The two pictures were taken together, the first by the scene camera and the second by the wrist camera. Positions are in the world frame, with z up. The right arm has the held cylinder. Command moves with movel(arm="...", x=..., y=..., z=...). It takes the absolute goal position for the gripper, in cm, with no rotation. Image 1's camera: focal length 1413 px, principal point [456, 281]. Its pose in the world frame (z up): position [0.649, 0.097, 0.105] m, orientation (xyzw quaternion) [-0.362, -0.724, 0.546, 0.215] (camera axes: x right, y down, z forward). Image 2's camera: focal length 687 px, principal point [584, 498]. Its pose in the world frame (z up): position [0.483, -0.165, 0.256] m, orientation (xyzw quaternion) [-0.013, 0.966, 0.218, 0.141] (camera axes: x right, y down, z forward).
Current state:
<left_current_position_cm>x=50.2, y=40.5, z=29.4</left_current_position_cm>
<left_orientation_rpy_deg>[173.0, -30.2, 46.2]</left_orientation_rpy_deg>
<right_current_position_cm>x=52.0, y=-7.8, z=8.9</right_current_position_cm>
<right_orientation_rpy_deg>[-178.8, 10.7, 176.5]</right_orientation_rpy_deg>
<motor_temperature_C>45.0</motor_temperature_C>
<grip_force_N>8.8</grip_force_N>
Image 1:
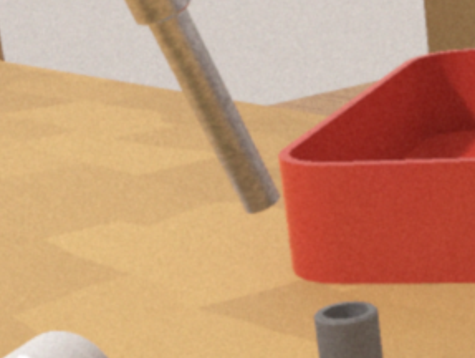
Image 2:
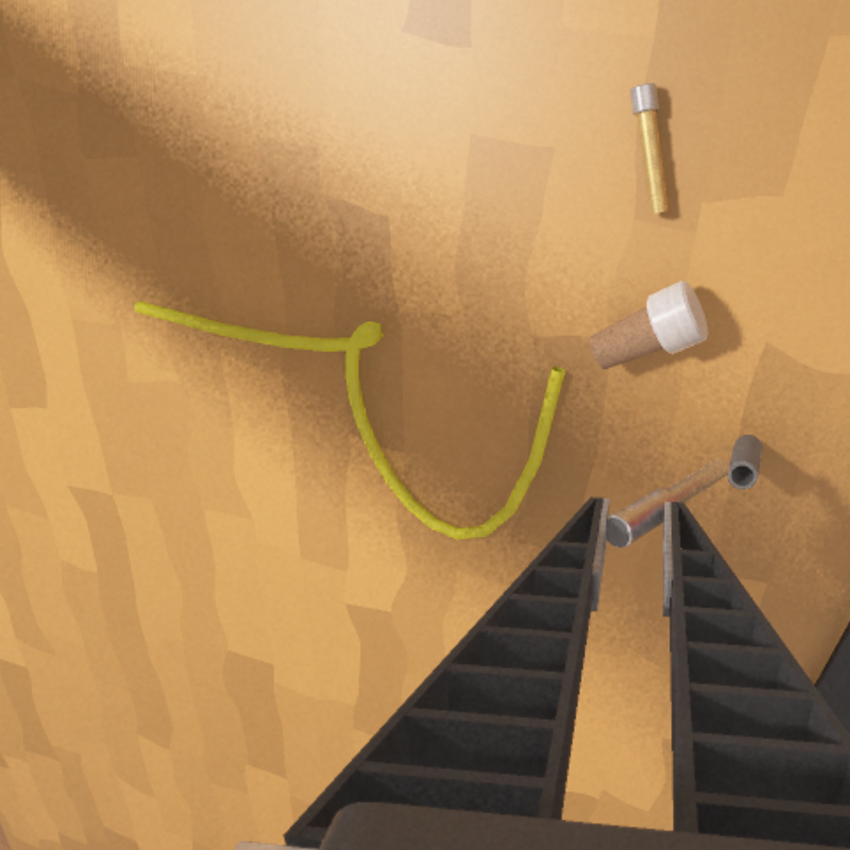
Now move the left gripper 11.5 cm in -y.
movel(arm="left", x=50.2, y=29.0, z=29.4)

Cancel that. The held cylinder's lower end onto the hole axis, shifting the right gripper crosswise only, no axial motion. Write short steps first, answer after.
Now at x=52.0, y=-7.8, z=8.9
Move by x=-0.6, y=1.0, z=0.0
x: 52.0 - 0.6 = 51.4
y: -7.8 + 1.0 = -6.8
z: 8.9 + 0.0 = 8.9
Final answer: movel(arm="right", x=51.4, y=-6.8, z=8.9)

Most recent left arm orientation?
[173.0, -30.2, 46.2]
